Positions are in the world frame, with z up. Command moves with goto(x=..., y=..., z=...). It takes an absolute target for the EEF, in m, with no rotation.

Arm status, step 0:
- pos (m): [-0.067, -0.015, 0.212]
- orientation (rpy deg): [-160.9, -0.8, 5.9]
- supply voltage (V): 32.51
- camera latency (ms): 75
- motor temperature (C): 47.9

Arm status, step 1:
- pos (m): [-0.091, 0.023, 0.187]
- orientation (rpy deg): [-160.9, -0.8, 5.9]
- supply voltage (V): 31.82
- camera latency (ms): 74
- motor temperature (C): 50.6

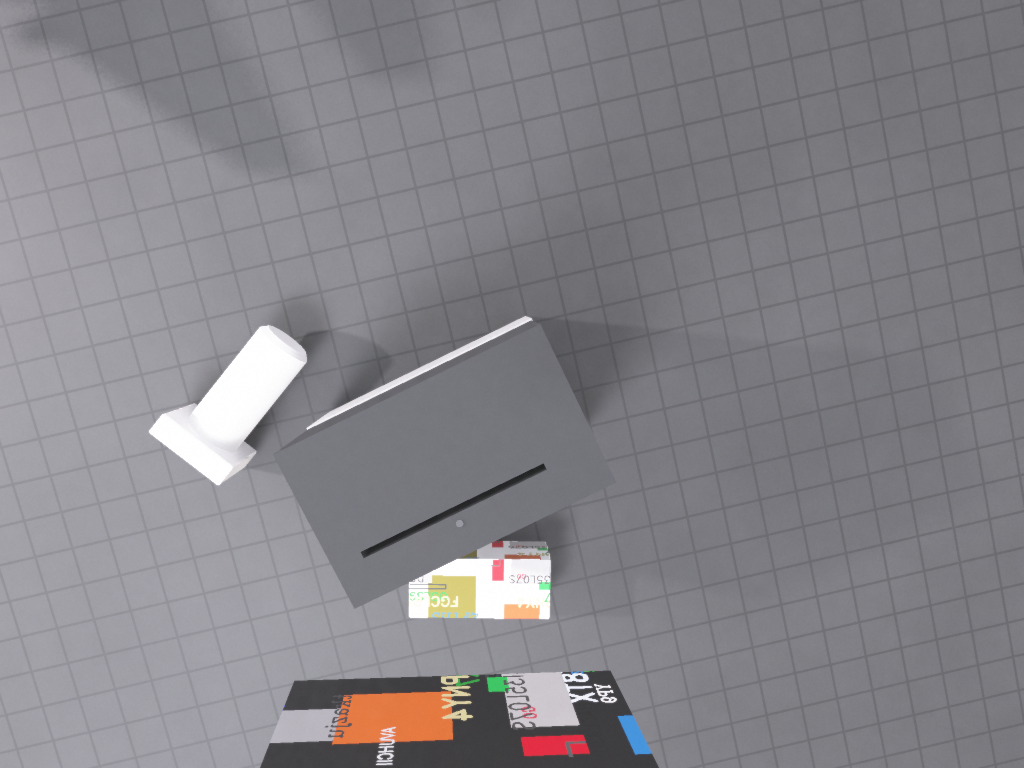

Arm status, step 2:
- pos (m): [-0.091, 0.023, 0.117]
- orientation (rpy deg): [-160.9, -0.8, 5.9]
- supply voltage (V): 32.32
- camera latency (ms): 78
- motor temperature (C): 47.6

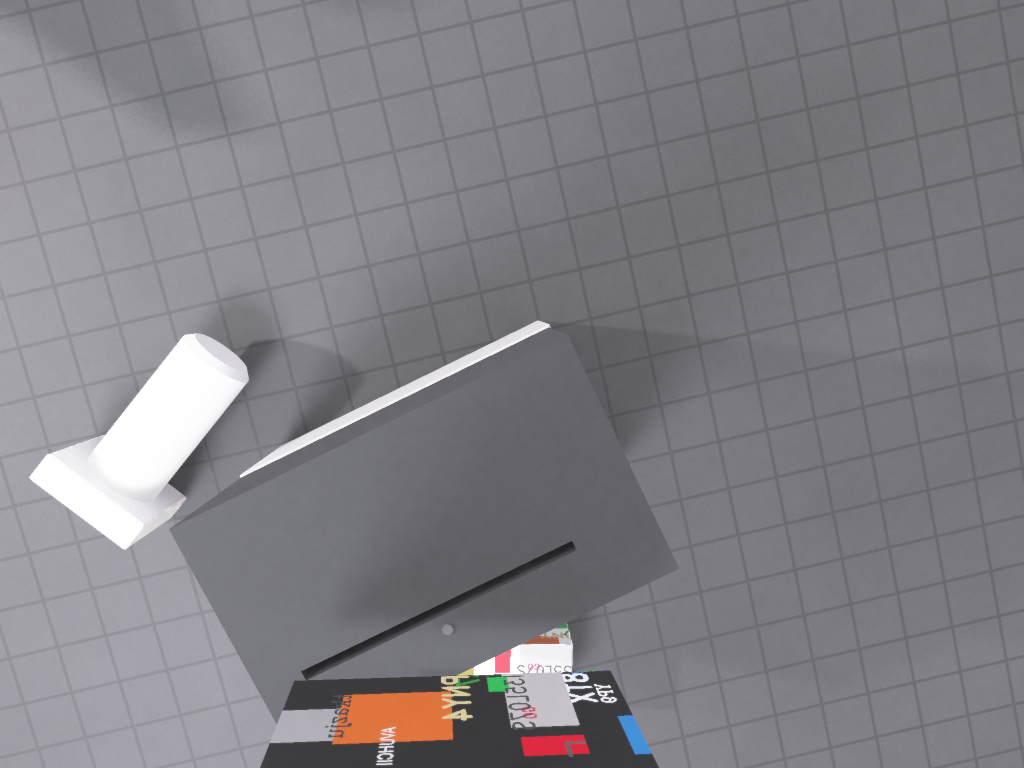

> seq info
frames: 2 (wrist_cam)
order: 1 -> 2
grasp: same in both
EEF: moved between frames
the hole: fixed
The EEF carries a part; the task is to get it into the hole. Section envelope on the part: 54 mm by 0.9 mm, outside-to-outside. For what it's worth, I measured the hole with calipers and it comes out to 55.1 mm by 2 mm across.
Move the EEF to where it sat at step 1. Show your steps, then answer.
Now at [-0.091, 0.023, 0.117]
Move by [0.000, 0.000, 0.070]
x: -0.091 + 0.000 = -0.091
y: 0.023 + 0.000 = 0.023
z: 0.117 + 0.070 = 0.187
Final answer: goto(x=-0.091, y=0.023, z=0.187)
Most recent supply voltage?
32.32 V
